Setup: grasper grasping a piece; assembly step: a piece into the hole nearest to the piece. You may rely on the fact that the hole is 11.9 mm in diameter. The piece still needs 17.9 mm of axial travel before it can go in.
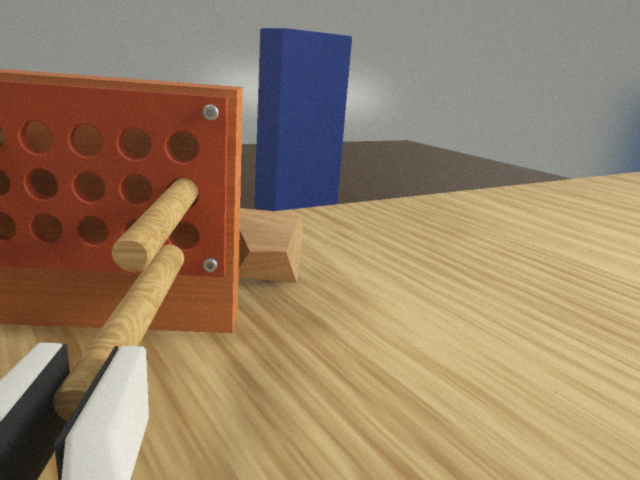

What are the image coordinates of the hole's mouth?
(183, 236)
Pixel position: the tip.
(170, 257)
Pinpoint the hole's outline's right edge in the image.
(198, 235)
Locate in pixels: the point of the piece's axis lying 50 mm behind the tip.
(128, 324)
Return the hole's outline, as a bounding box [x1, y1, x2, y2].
[168, 221, 198, 250]
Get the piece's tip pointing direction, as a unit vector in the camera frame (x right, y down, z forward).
[-0.05, -0.33, 0.94]
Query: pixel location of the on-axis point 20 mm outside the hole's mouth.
(172, 254)
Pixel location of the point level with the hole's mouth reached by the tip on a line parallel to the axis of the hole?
(180, 240)
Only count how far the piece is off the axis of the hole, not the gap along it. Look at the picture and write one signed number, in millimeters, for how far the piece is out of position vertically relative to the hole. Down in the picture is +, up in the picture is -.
+2 mm
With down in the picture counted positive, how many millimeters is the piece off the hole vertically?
2 mm
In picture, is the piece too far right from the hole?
No
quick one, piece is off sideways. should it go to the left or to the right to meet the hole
to the right
